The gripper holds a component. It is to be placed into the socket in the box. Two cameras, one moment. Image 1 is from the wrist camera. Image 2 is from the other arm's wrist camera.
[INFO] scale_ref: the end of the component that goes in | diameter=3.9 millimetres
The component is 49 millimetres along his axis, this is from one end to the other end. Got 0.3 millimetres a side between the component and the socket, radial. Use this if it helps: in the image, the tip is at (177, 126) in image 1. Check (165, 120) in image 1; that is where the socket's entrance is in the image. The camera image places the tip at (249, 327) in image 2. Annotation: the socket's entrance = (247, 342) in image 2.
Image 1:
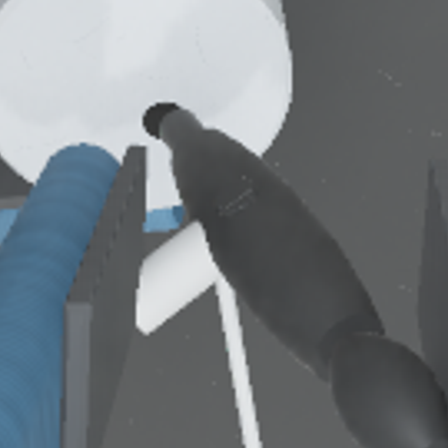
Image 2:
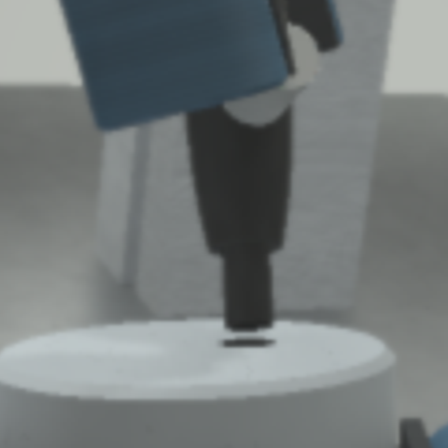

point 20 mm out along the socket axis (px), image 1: (165, 256)
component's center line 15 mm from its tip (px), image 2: (240, 144)
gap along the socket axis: 1 mm
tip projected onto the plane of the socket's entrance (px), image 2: (249, 340)
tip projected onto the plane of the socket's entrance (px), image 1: (177, 120)

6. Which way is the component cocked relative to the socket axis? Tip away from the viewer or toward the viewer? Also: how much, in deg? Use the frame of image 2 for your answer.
toward, 20.0°

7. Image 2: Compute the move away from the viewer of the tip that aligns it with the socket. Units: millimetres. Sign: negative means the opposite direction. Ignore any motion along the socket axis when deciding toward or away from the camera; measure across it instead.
-1

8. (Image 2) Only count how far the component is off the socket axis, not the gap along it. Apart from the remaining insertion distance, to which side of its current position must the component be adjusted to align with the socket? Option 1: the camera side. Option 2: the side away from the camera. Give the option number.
1

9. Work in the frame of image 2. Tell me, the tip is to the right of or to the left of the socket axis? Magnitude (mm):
0 mm

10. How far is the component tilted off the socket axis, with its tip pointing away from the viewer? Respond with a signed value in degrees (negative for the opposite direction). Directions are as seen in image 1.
+5.8

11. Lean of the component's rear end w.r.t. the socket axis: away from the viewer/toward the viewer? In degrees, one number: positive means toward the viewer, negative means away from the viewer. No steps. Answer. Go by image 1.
+5.8
